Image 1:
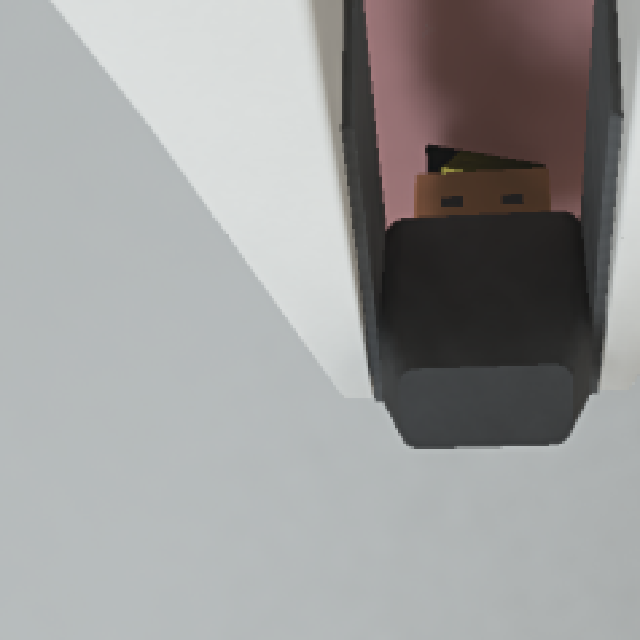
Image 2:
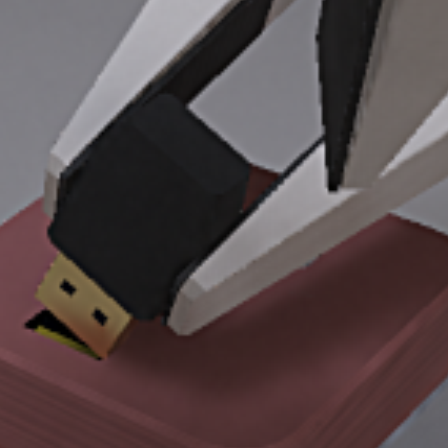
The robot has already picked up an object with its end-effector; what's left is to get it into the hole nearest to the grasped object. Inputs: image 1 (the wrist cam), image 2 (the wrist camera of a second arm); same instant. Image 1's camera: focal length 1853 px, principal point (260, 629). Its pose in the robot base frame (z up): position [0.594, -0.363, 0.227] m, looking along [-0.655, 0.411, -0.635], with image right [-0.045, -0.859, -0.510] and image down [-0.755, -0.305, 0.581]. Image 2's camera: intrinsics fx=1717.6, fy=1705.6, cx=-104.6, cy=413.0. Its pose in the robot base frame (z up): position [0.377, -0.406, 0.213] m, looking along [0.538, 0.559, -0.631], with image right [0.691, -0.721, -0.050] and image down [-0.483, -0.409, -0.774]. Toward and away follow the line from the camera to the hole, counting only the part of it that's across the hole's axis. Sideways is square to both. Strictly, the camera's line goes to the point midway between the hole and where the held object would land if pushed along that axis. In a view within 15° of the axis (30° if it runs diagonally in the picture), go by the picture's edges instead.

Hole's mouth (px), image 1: (485, 177)
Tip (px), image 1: (481, 192)
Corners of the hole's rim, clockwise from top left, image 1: (425, 143), (547, 164), (546, 212), (426, 190)
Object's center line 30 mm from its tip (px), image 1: (485, 377)
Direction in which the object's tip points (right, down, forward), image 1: [0.08, -0.66, 0.75]
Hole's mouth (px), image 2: (72, 334)
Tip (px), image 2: (78, 319)
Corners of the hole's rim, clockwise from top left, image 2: (21, 325), (44, 308), (123, 343), (100, 361)
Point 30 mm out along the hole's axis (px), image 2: (75, 124)
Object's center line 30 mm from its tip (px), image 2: (175, 167)
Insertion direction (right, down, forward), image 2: [0.05, 0.77, 0.63]
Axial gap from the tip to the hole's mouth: 3 mm
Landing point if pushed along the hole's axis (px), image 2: (78, 337)
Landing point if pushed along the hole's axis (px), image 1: (494, 179)

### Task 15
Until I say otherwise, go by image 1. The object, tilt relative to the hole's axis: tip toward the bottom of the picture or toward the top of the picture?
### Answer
Up

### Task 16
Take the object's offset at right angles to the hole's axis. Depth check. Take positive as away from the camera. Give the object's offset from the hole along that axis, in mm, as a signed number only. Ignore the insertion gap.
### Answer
-1

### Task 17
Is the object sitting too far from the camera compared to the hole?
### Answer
No

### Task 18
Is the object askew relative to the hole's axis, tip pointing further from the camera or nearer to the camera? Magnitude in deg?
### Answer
Further, 17°
